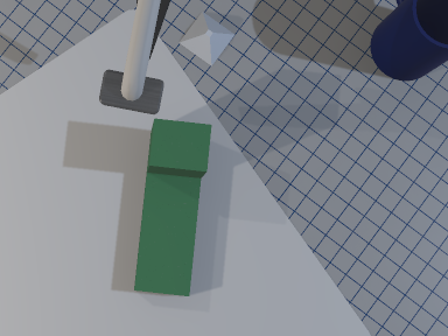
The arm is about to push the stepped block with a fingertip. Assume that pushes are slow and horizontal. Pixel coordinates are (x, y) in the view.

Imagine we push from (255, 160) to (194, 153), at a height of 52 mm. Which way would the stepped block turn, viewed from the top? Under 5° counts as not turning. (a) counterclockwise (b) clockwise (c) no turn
a

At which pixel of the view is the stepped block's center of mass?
(173, 186)

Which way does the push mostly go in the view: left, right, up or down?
left
